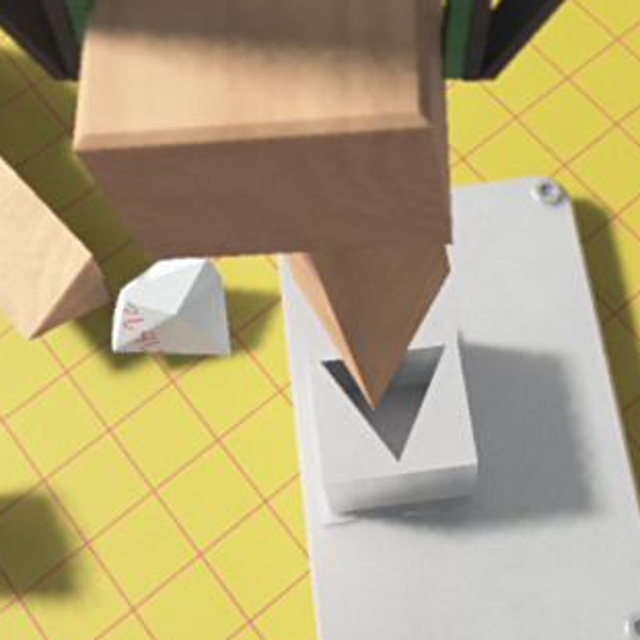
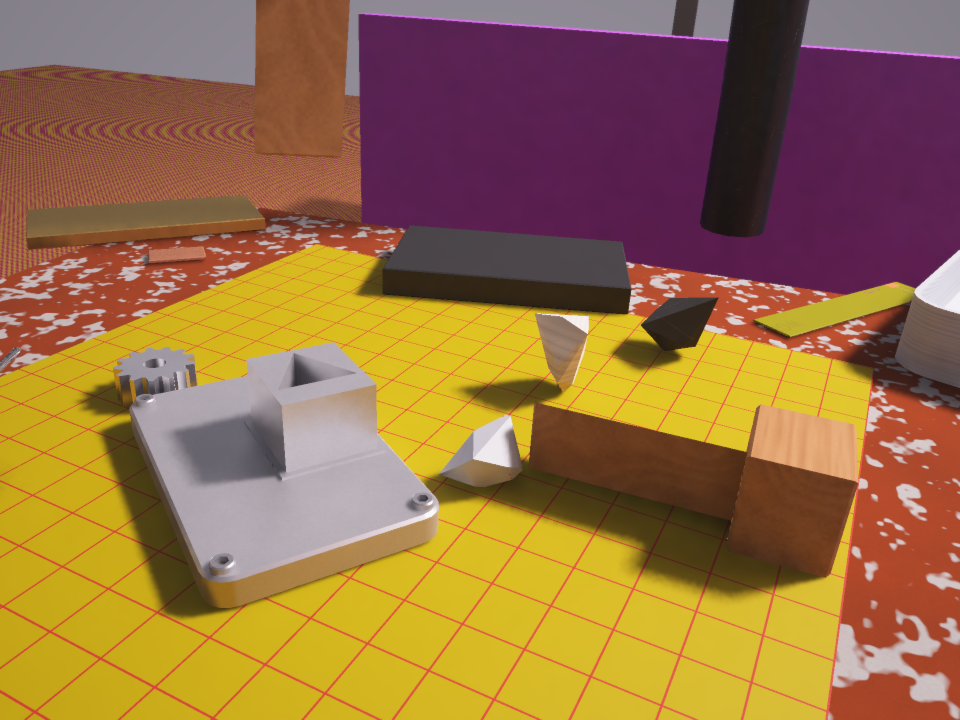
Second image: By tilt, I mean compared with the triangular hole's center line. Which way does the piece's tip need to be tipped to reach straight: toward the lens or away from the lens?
Away from the lens, by 1.7°.
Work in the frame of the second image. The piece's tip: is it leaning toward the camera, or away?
toward
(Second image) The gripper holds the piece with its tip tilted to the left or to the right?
The tip is tilted to the left.
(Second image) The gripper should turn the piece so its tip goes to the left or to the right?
So the tip goes to the right.
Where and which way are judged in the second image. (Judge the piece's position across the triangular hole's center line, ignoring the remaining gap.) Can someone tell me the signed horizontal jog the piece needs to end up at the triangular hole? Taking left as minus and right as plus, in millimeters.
+2 mm
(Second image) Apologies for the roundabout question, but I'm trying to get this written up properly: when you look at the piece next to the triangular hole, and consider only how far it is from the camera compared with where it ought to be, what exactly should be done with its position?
Move it closer to the camera
